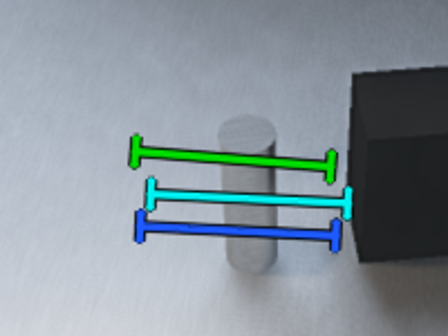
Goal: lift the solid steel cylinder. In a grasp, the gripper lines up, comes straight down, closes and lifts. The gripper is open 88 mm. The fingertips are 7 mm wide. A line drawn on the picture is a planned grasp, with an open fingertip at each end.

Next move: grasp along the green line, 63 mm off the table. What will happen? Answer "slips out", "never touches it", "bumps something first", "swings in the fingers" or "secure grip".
secure grip
